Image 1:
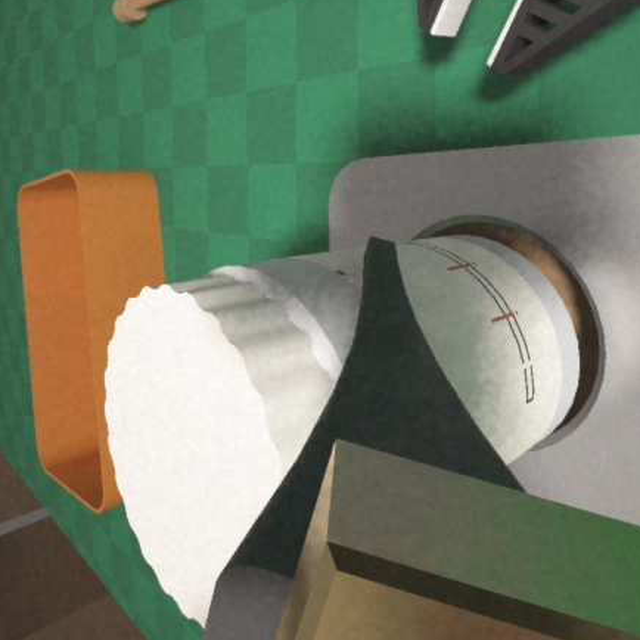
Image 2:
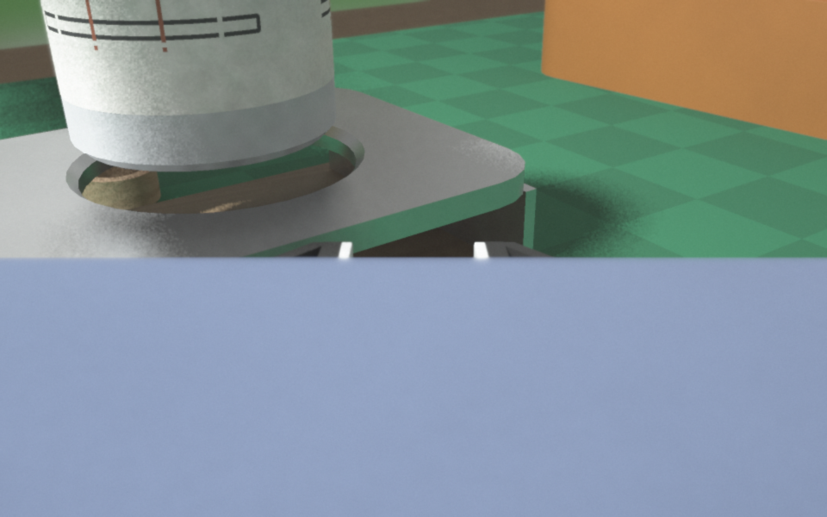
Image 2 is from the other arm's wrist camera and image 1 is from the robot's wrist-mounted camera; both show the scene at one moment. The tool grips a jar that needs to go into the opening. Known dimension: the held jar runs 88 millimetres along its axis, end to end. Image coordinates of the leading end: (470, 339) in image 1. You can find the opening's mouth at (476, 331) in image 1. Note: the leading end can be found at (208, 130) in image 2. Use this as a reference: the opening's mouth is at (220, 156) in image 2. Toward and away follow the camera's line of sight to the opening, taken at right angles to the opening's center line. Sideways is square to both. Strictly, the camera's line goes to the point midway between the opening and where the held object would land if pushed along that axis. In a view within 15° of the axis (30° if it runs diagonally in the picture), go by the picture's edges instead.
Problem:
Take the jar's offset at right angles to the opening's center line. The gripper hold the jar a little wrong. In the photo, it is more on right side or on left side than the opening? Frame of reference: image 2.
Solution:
Left side

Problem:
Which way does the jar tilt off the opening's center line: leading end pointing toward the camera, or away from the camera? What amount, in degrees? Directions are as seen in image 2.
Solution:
0 degrees
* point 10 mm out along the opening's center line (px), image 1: (456, 339)
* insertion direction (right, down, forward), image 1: [0.75, -0.06, 0.66]
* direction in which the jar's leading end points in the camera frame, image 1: [0.75, -0.06, 0.66]
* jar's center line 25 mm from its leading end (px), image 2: (193, 10)
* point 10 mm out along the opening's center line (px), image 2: (214, 112)
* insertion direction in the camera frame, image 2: [0.01, 0.90, 0.44]
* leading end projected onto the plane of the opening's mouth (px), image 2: (212, 157)
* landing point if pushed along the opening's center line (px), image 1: (482, 335)
